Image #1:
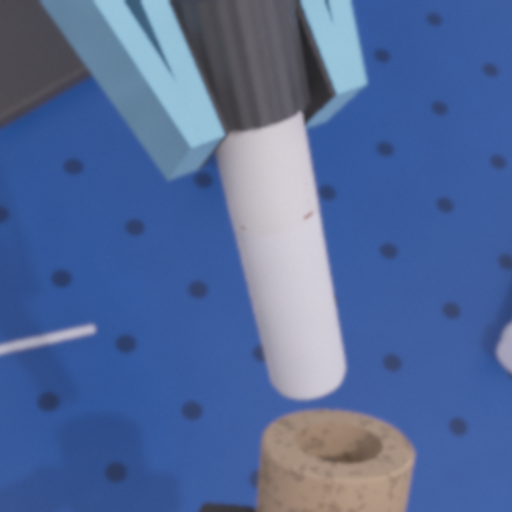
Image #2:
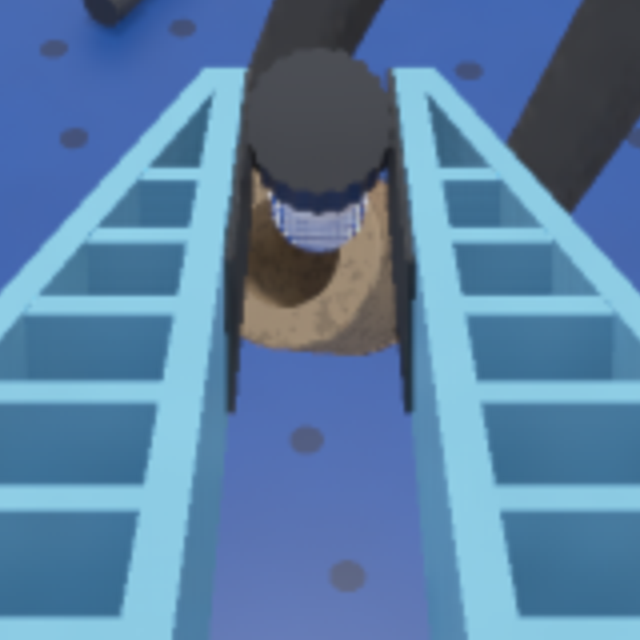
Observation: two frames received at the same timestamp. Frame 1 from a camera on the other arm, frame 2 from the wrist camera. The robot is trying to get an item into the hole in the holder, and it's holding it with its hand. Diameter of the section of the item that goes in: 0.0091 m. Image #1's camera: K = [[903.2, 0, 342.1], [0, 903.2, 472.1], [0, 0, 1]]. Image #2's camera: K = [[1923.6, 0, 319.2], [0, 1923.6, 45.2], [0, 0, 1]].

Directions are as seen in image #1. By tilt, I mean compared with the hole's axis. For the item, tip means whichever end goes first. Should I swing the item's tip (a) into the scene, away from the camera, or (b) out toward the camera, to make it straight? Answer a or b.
b
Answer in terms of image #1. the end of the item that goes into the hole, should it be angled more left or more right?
left
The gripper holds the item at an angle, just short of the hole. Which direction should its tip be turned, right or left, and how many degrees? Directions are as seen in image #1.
Left, 14.2 degrees
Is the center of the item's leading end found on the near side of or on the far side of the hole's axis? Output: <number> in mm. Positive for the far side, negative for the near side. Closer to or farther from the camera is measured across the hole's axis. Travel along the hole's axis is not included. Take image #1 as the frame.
-6.9
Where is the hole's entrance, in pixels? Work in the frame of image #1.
(338, 442)
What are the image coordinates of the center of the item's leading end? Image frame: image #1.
(309, 378)
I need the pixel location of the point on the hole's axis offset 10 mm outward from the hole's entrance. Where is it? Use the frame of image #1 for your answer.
(347, 373)
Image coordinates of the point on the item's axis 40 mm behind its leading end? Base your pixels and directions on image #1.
(236, 28)
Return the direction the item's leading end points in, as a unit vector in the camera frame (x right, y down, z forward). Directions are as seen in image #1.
[0.15, 0.75, 0.65]
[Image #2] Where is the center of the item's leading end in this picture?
(319, 206)
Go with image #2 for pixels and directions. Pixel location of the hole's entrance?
(286, 250)
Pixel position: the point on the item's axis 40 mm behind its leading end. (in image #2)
(319, 129)
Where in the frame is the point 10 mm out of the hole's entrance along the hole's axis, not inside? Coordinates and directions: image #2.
(252, 242)
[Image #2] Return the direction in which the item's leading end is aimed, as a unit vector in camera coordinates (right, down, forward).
[0.00, 0.23, 0.97]
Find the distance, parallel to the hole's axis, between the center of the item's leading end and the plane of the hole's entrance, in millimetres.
11.7 mm
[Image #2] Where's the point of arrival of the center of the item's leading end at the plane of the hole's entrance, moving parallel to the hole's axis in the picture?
(355, 217)
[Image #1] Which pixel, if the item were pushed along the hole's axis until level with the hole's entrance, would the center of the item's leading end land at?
(300, 462)
